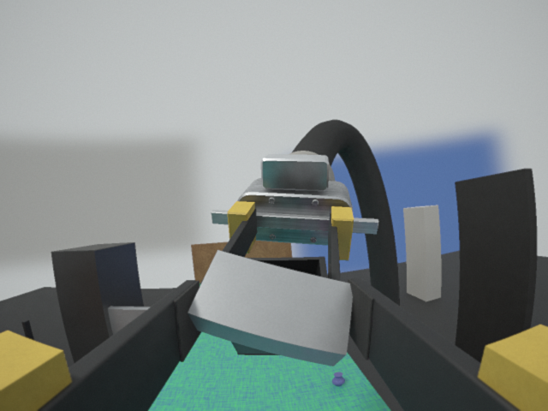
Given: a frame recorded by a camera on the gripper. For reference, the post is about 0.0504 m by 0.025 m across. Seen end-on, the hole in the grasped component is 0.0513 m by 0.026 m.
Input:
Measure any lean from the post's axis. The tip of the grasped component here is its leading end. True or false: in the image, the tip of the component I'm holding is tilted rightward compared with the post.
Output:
False

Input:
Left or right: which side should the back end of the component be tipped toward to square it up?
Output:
Left

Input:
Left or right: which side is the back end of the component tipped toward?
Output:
Right

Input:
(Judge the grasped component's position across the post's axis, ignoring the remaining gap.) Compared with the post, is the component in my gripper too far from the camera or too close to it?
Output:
It's too close to the camera.

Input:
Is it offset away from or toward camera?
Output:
Toward

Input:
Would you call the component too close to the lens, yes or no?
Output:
Yes

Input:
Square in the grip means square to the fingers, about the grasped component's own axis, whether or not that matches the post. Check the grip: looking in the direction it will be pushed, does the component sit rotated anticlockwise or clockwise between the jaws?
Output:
It sits rotated clockwise between the jaws.

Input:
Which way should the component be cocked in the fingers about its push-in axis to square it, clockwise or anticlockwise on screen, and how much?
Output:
anticlockwise, 15°

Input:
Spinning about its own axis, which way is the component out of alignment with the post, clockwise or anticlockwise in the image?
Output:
It's out clockwise.

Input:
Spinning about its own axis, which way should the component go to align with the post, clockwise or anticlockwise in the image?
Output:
It should go anticlockwise.

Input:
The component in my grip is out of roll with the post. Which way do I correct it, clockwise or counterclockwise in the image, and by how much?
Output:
Counterclockwise, by 15°.

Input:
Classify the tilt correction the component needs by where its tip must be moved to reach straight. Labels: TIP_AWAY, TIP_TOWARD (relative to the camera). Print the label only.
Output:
TIP_AWAY
